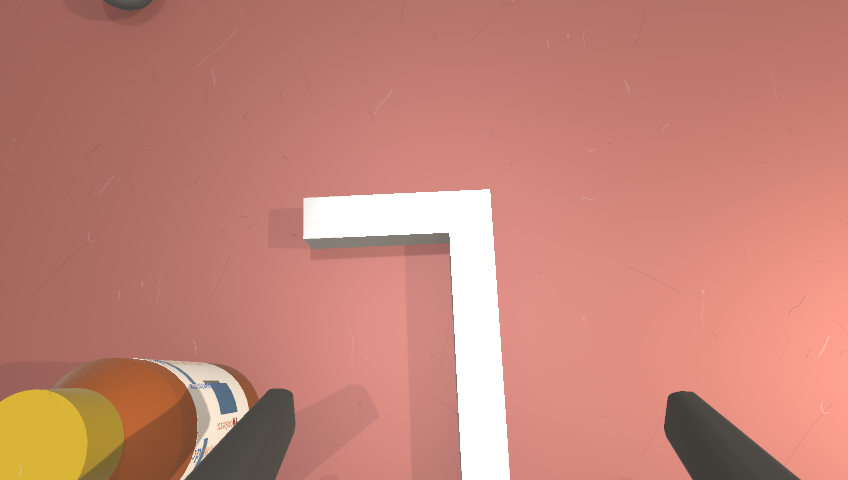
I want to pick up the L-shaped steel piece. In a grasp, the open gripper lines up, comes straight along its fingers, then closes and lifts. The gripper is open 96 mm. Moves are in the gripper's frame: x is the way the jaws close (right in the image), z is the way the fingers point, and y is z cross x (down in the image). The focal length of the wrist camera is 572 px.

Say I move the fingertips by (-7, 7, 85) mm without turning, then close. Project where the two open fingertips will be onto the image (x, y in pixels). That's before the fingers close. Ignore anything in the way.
(328, 305) and (566, 305)

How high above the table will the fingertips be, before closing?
11 mm

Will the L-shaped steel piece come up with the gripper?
Yes
